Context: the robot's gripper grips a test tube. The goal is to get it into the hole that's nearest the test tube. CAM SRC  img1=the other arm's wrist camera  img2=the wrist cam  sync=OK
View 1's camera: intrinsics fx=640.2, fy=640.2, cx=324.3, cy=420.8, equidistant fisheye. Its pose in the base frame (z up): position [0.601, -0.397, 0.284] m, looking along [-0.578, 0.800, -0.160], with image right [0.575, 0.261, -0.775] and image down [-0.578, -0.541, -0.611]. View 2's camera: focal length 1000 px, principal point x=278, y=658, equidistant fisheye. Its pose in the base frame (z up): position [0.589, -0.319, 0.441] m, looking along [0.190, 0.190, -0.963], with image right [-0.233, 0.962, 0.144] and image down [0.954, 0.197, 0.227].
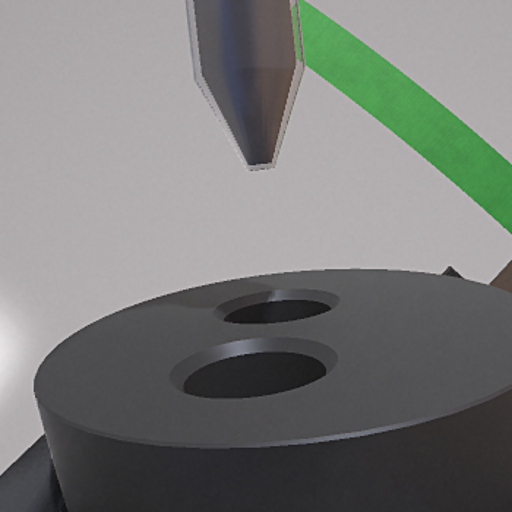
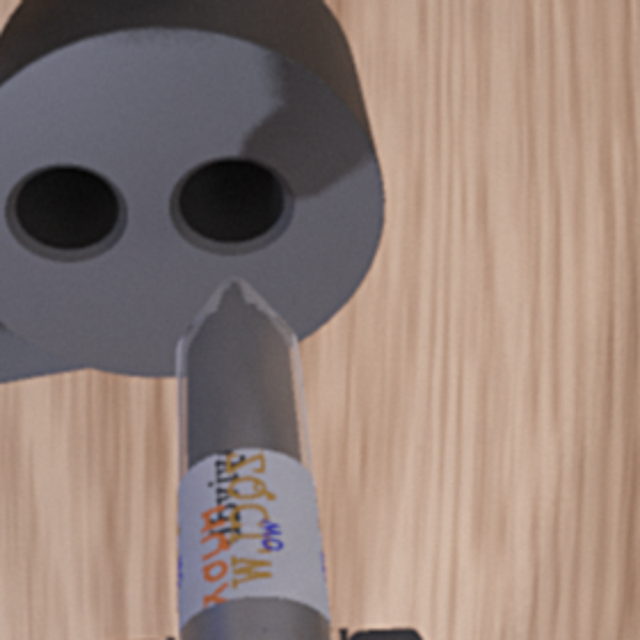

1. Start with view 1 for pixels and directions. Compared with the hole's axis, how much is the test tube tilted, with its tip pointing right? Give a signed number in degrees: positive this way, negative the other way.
+1

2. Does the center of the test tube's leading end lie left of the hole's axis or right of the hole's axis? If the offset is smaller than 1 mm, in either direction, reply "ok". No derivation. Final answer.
ok

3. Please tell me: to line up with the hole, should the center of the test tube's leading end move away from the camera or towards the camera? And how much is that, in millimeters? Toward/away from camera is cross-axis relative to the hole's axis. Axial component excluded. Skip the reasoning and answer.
0 mm
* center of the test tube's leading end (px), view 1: x=260, y=169
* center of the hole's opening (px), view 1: x=276, y=304
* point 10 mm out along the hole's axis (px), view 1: x=270, y=240
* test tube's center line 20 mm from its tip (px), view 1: x=245, y=37
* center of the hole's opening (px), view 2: x=231, y=207
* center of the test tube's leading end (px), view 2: x=234, y=288
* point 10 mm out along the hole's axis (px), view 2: x=232, y=244
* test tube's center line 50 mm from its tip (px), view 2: x=251, y=572
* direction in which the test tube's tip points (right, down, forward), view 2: [-0.07, -0.86, 0.51]
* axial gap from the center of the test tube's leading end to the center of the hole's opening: 21 mm
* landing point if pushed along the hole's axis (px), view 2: x=231, y=205
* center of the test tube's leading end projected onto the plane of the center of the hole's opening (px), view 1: x=274, y=305
